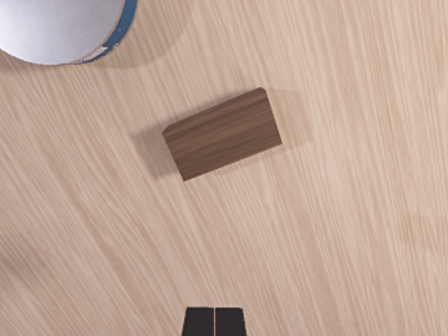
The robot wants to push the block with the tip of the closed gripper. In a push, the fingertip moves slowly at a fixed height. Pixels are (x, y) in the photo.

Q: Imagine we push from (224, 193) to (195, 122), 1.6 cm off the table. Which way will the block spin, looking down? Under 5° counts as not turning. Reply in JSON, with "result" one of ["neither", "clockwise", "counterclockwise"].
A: {"result": "clockwise"}
